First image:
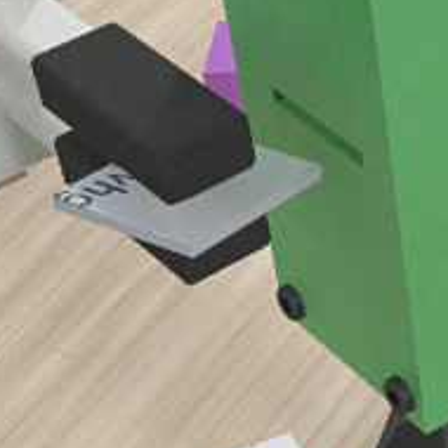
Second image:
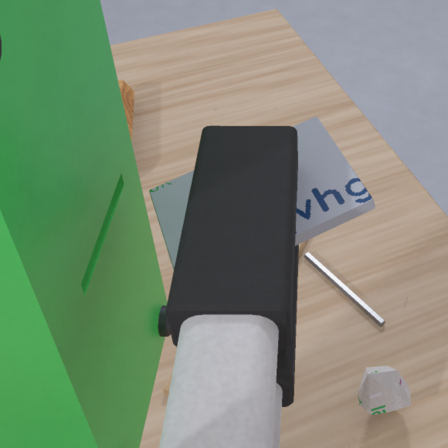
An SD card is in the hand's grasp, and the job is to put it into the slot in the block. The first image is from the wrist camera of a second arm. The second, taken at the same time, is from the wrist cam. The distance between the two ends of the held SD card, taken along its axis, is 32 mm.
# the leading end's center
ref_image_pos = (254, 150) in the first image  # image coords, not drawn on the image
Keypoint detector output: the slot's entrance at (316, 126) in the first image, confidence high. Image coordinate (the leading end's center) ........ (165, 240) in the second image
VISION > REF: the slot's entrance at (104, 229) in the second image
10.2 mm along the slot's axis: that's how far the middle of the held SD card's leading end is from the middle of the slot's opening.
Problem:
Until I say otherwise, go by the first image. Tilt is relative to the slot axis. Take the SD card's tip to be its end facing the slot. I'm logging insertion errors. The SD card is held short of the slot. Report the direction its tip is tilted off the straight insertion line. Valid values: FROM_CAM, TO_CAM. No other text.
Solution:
FROM_CAM
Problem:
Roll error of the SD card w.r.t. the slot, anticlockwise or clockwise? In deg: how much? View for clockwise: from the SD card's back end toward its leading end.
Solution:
0 degrees
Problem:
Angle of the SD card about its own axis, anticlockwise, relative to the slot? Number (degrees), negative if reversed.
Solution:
0
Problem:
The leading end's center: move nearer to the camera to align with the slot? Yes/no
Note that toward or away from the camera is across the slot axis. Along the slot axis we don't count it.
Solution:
yes
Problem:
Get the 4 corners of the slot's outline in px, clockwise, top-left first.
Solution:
(271, 86), (362, 152), (364, 168), (274, 102)
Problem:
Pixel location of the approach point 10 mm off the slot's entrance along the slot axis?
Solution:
(261, 152)
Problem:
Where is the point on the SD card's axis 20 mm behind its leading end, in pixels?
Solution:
(173, 196)
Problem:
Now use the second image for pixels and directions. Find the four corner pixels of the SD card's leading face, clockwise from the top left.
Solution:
(148, 190), (153, 198), (184, 297), (179, 289)
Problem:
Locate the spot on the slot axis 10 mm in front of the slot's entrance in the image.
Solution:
(165, 231)
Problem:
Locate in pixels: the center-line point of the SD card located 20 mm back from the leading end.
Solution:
(278, 188)
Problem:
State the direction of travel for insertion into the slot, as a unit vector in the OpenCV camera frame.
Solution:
[-1.00, -0.02, 0.01]
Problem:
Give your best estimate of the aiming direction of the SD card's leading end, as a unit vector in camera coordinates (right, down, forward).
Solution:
[-0.90, 0.41, -0.14]
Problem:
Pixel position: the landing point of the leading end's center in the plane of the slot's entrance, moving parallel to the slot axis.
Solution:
(101, 238)
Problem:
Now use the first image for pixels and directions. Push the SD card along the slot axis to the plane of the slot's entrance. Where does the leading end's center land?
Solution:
(311, 123)
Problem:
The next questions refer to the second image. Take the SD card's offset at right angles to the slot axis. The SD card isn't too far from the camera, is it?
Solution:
No, it isn't.
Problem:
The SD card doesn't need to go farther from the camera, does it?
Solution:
Yes, it does.
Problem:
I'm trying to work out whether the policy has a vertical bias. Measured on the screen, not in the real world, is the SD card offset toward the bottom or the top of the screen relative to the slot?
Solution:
Bottom
